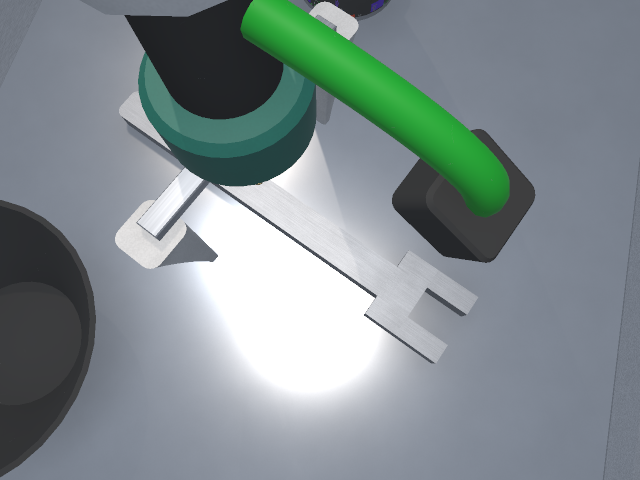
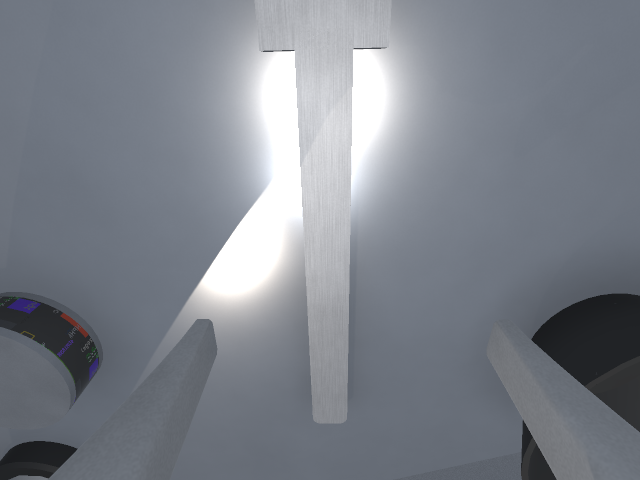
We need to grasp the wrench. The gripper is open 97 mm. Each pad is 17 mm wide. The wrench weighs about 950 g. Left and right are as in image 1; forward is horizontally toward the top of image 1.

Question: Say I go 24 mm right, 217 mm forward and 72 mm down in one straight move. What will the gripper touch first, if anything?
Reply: The can
